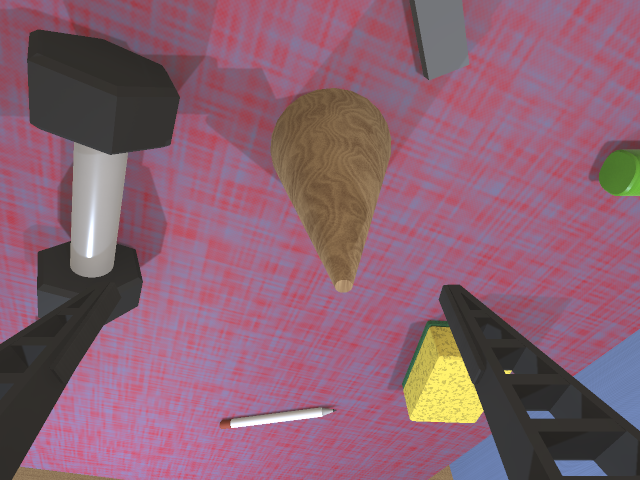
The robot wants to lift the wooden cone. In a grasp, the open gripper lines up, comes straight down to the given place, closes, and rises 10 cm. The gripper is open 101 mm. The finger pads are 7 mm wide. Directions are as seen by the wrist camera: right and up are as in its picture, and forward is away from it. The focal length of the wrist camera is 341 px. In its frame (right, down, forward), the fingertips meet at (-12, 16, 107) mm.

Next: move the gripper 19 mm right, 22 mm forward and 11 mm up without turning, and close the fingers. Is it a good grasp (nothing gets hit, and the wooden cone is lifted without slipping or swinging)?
Yes.
